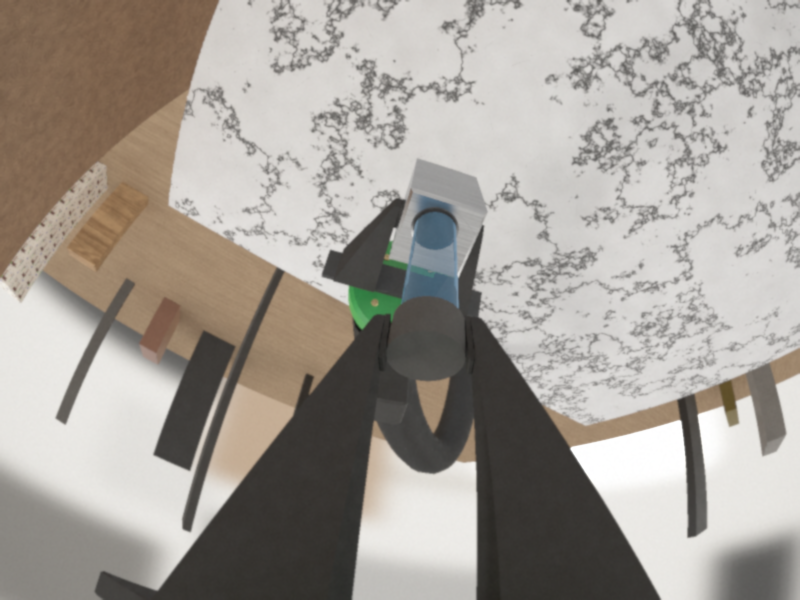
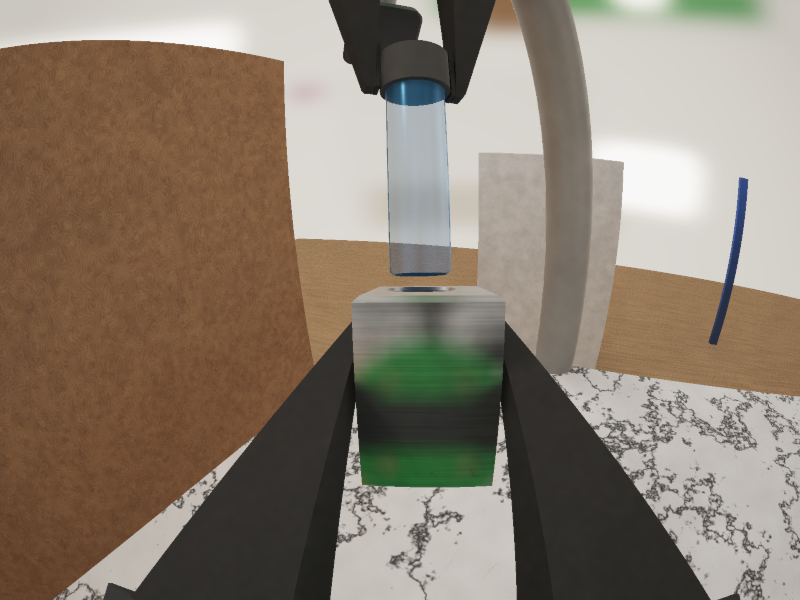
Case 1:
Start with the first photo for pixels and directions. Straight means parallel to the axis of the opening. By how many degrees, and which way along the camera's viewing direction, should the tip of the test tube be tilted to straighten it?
2° away from the camera
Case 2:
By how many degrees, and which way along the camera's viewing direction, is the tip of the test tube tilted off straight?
2° toward the camera
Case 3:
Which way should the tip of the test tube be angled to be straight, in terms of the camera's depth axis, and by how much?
Away from the camera, 2°
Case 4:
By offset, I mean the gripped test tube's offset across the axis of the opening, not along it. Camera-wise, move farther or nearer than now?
Farther
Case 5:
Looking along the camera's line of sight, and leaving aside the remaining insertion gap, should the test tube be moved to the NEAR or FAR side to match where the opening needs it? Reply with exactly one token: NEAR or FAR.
FAR
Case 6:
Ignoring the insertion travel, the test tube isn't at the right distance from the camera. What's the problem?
It's too close to the camera.
